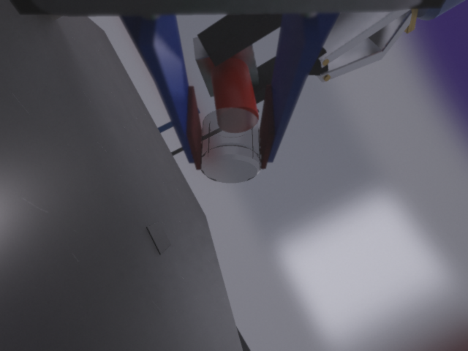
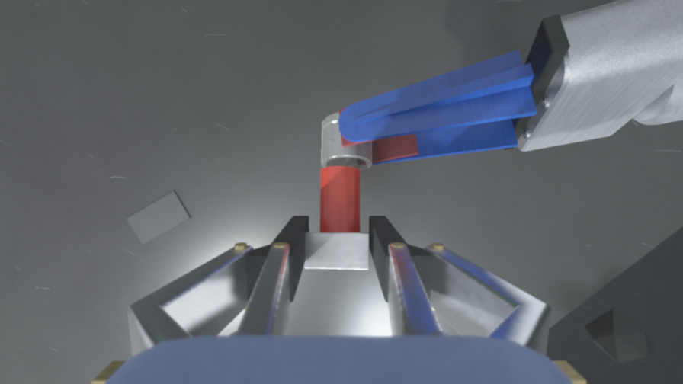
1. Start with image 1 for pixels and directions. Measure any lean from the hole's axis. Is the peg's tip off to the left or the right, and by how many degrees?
The right, 8°
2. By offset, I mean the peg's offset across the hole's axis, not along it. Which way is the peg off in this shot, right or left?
It's off to the right.
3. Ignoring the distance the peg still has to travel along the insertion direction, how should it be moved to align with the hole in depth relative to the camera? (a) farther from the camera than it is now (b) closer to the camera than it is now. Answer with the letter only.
b
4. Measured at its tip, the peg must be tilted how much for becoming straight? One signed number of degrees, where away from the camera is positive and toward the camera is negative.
+3°
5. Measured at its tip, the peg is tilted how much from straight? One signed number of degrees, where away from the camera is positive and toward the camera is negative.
-3°
